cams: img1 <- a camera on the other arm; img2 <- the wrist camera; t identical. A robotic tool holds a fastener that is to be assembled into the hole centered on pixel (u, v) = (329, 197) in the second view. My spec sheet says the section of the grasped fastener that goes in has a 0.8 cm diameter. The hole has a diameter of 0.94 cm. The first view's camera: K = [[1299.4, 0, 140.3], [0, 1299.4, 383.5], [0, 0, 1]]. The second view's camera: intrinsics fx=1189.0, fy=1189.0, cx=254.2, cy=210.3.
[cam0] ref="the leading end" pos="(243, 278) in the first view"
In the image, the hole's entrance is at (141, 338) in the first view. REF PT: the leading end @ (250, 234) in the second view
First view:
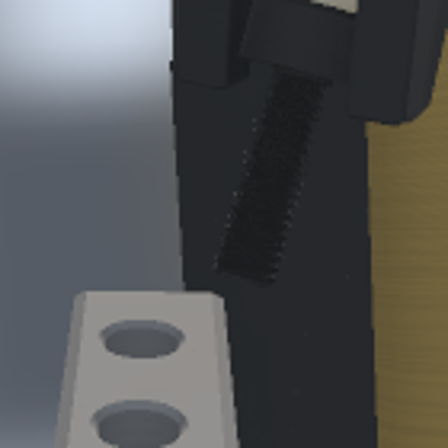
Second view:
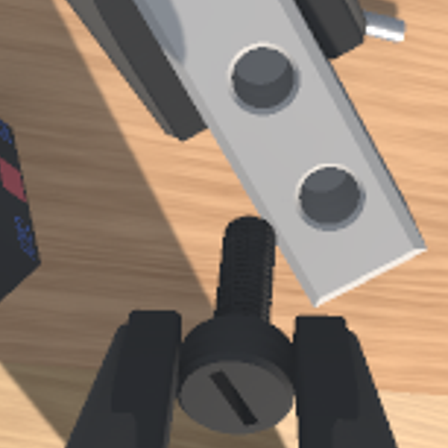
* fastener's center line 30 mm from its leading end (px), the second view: (235, 386)
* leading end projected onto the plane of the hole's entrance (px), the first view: (238, 355)

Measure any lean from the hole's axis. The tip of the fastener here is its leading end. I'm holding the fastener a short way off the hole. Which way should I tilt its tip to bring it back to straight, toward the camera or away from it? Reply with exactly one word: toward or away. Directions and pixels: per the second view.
away

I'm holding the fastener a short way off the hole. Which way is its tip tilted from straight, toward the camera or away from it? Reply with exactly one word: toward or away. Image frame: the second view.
toward
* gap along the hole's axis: 10.4 mm
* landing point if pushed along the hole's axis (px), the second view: (248, 211)
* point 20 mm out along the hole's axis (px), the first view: (144, 188)

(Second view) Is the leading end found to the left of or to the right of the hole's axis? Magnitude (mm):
left, 12.8 mm

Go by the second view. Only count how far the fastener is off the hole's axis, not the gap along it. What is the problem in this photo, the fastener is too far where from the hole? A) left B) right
A
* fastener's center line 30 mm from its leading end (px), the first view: (315, 27)
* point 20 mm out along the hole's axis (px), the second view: (342, 242)

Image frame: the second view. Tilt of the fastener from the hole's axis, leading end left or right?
right

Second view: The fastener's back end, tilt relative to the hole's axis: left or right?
left

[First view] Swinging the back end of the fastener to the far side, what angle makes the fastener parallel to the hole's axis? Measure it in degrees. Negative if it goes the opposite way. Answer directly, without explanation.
-16
